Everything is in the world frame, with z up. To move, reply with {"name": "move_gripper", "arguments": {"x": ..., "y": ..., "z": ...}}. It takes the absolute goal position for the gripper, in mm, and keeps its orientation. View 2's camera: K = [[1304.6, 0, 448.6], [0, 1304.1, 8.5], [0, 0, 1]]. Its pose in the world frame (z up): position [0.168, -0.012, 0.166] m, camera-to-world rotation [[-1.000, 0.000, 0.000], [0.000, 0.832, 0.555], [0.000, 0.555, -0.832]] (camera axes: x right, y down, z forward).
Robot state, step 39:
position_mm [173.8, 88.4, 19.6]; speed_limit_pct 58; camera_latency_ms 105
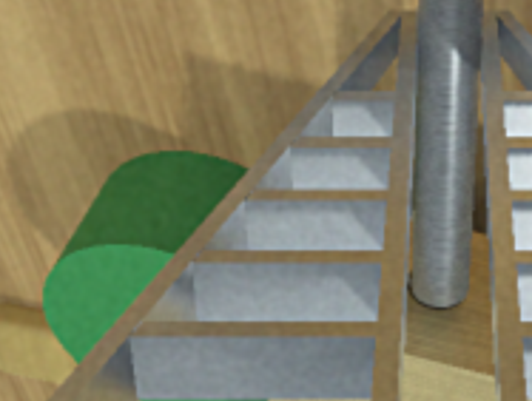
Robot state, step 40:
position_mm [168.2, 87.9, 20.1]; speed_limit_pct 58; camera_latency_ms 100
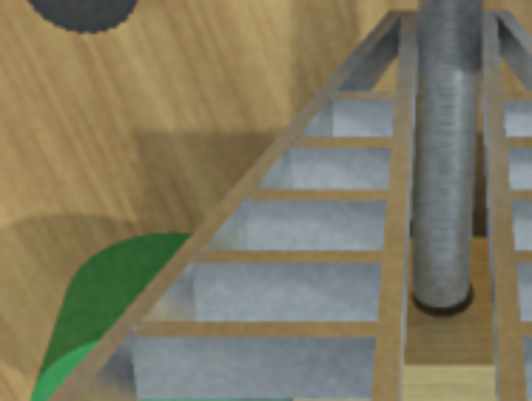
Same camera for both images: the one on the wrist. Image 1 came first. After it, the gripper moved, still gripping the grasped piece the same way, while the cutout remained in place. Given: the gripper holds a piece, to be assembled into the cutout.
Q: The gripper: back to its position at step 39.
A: {"name": "move_gripper", "arguments": {"x": 173.8, "y": 88.4, "z": 19.6}}
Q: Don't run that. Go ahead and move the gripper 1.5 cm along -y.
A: {"name": "move_gripper", "arguments": {"x": 168.2, "y": 72.9, "z": 20.1}}
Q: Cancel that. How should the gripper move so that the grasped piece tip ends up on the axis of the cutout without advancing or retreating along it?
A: {"name": "move_gripper", "arguments": {"x": 167.8, "y": 87.9, "z": 19.4}}
